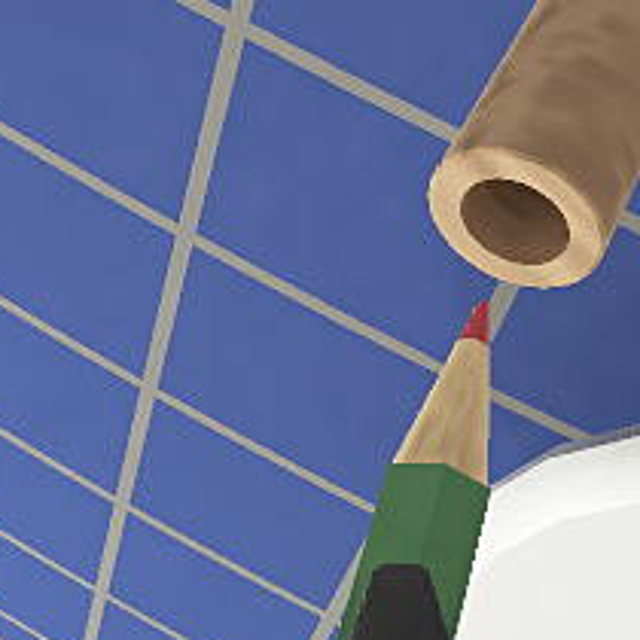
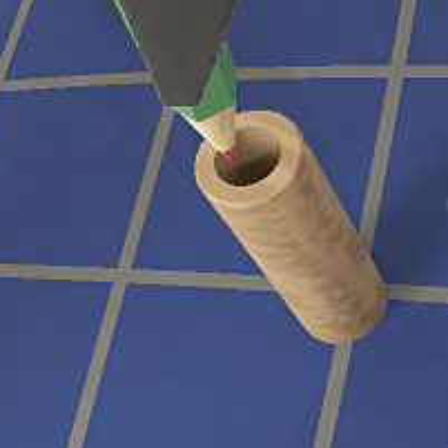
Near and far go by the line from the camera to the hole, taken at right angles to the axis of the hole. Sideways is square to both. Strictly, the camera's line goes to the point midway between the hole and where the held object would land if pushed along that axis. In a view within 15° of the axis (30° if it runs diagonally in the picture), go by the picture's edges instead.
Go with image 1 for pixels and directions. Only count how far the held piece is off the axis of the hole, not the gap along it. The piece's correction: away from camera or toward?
Toward the camera.
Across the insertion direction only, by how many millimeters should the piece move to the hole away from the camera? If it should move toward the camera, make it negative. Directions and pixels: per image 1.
-4.2 mm
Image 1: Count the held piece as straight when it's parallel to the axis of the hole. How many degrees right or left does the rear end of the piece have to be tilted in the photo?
11° left.
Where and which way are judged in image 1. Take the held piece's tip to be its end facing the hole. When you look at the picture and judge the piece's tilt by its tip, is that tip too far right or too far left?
The tip is too far left.
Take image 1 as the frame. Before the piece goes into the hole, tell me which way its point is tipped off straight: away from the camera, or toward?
Toward
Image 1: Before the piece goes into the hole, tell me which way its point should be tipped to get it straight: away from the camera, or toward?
Away
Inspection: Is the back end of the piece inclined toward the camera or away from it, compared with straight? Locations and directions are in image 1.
The back end is inclined 4° away from the camera.
